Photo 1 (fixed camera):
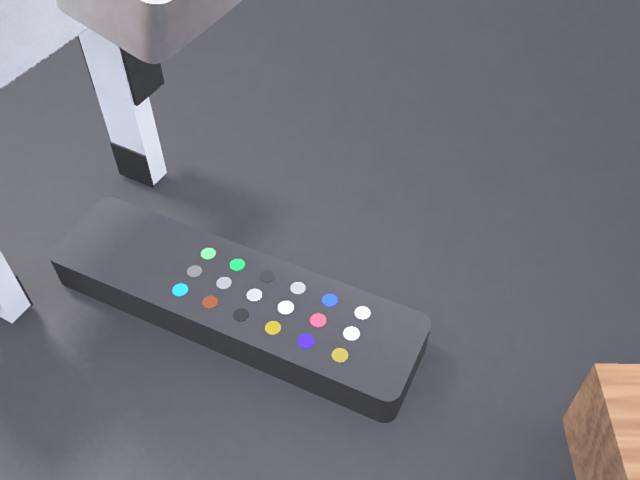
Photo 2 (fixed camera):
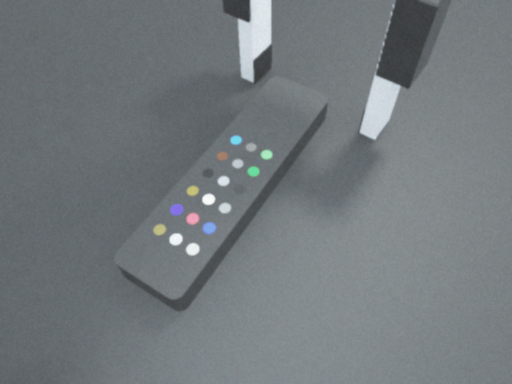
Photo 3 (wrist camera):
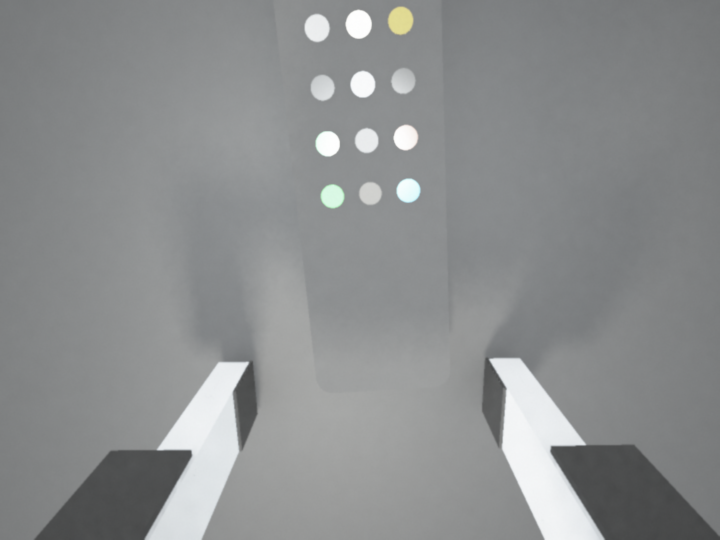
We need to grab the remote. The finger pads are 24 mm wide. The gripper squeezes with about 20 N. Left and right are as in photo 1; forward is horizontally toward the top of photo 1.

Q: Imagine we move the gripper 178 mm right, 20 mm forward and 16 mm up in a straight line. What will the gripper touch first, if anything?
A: The remote
